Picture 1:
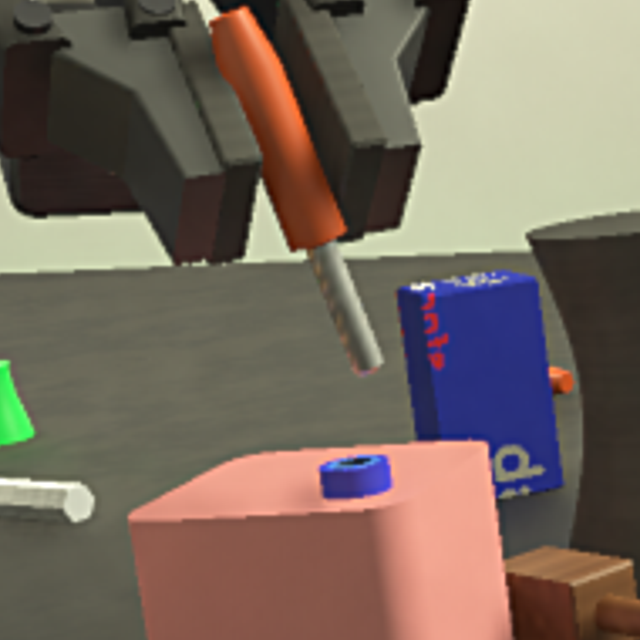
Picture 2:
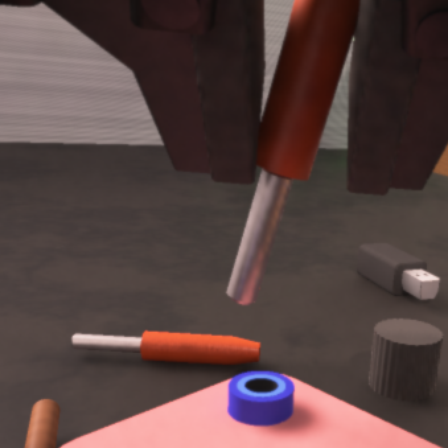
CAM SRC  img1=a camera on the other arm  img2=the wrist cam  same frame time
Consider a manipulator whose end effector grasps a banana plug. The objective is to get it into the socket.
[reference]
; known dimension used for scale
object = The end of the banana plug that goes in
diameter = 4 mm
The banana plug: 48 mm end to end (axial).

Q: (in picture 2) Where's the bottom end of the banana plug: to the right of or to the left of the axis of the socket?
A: Left

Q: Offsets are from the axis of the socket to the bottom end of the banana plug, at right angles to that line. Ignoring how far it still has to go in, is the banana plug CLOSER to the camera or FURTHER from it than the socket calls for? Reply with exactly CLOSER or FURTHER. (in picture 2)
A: FURTHER
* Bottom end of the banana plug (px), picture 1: (370, 370)
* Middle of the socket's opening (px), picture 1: (353, 462)
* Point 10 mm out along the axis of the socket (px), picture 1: (342, 386)
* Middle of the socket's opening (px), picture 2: (261, 385)
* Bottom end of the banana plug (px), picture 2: (240, 300)
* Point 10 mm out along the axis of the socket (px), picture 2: (263, 318)
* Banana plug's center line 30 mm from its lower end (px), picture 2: (308, 70)
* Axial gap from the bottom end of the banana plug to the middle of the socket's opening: 12 mm
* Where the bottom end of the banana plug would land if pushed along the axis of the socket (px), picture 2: (238, 378)
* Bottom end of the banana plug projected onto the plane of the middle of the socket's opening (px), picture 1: (382, 459)
